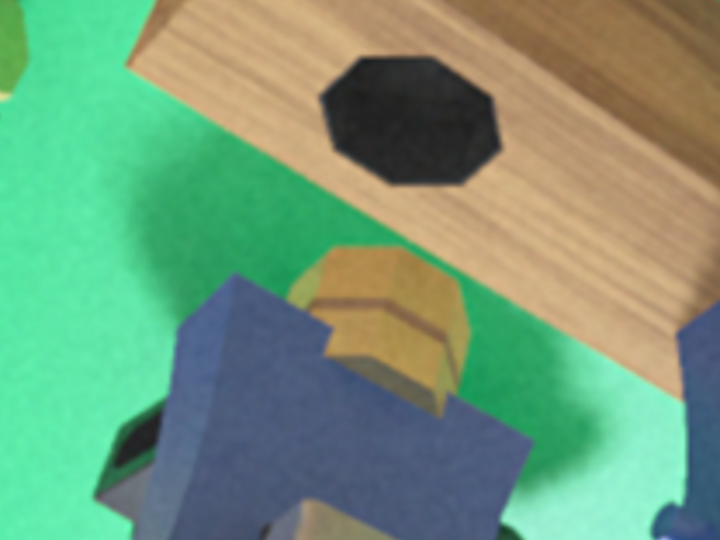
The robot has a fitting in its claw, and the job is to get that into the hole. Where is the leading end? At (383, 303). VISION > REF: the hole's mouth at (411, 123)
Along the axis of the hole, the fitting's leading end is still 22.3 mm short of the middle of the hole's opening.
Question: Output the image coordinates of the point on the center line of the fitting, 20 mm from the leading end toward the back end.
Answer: (333, 482)
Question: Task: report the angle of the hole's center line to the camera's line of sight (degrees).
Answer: 43°
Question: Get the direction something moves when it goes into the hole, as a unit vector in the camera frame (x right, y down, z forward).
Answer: [0.03, -0.69, 0.73]
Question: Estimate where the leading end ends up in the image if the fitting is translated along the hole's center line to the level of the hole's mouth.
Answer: (427, 138)
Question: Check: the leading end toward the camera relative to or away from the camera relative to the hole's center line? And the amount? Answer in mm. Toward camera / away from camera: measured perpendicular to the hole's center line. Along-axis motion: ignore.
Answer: Away, 1.3 mm
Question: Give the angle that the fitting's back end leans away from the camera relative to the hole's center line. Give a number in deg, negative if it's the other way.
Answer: 0
